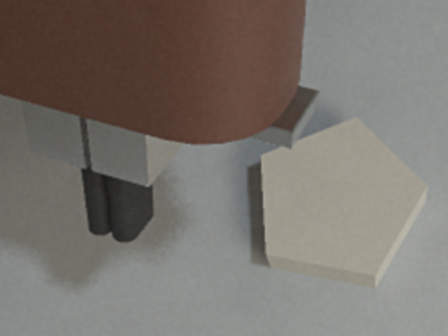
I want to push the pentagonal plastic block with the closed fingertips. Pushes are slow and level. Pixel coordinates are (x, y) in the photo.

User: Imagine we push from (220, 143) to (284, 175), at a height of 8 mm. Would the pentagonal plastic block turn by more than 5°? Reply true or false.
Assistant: false
